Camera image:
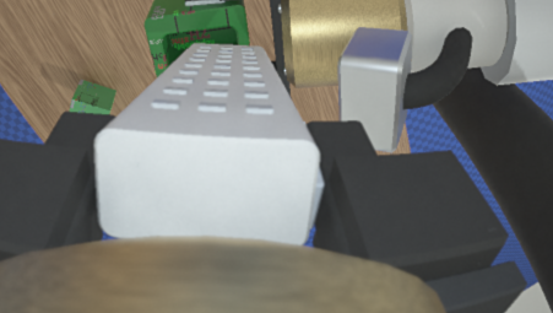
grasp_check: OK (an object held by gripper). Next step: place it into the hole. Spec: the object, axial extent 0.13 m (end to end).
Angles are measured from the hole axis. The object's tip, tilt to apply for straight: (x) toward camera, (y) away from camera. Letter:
x

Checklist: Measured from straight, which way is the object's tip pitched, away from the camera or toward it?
The tip is pitched 20° away from the camera.

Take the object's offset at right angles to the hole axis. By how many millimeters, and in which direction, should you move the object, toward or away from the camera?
1.9 mm away from the camera

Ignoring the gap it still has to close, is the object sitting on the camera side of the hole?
Yes

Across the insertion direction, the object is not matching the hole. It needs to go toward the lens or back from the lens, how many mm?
Back from the lens, 1.9 mm.

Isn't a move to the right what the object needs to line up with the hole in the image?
No

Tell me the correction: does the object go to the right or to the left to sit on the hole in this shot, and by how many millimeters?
To the left, 12.4 millimeters

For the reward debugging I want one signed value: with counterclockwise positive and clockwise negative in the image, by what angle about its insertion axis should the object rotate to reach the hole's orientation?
10°

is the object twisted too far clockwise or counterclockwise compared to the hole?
clockwise

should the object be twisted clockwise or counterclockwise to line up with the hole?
counterclockwise

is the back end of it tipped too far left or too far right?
left
